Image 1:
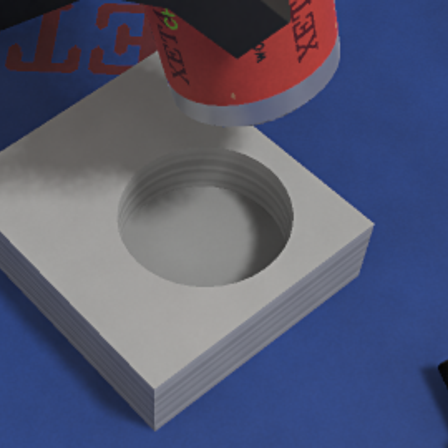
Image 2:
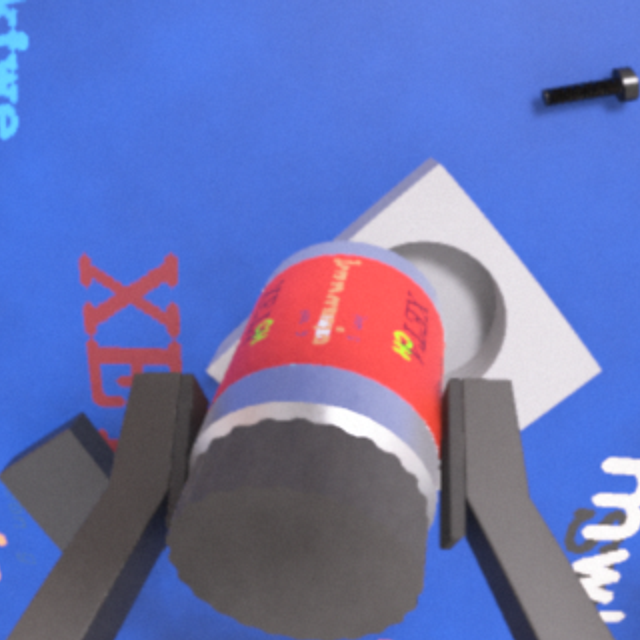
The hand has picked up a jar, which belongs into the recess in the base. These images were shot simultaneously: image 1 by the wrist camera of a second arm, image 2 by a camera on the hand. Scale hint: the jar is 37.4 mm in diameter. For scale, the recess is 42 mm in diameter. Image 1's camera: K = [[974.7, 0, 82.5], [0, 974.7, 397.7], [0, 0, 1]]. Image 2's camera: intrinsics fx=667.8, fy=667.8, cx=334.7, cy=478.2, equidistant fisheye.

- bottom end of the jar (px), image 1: (255, 74)
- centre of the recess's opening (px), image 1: (204, 214)
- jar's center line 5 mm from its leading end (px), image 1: (250, 56)
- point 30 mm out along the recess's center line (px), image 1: (209, 124)
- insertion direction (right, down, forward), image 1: [0.07, 0.46, 0.88]
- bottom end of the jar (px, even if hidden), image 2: (351, 319)
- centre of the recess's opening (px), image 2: (423, 324)
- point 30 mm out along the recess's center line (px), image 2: (435, 371)
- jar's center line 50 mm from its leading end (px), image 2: (307, 505)
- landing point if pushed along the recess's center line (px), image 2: (353, 284)
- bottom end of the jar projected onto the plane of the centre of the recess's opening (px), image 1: (245, 158)
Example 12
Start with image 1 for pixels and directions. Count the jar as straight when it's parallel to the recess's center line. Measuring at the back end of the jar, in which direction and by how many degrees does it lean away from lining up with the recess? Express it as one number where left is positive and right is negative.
+15°
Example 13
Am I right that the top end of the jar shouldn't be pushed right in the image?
No
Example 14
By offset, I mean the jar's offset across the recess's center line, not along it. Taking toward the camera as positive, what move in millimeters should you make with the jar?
17.8 mm
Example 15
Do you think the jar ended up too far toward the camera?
No
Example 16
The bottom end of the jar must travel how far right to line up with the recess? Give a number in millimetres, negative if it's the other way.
-8.8
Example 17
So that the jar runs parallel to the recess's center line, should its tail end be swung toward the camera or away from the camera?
toward
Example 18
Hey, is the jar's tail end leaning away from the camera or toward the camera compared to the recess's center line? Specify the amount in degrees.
away, 6°
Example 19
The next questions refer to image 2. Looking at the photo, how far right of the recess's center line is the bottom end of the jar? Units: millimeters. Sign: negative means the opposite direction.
-15.5
